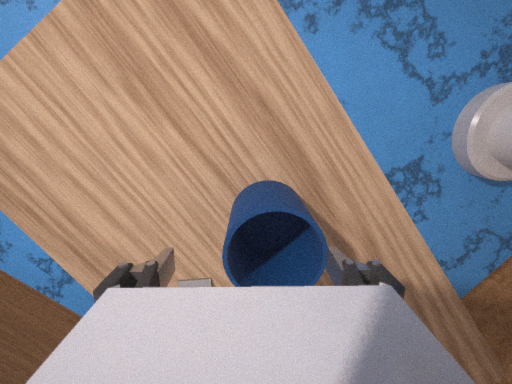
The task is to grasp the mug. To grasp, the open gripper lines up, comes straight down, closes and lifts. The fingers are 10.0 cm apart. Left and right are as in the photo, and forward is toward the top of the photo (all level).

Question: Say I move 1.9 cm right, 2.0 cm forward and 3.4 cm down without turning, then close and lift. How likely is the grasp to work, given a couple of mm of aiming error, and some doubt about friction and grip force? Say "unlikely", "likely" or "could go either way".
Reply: could go either way

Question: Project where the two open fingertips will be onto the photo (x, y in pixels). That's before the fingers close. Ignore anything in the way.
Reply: (210, 212) and (340, 212)
